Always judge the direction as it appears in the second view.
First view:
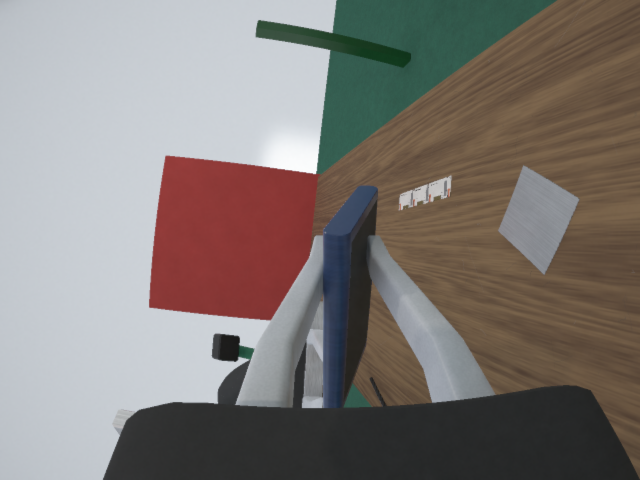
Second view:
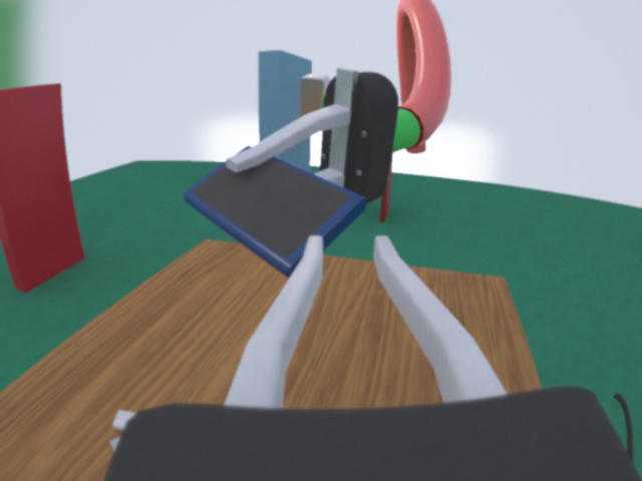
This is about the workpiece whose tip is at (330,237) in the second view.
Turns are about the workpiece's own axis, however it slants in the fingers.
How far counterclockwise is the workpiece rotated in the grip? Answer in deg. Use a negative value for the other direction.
+19.0
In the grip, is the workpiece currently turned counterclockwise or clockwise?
Counterclockwise
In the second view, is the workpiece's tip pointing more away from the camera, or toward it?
Toward
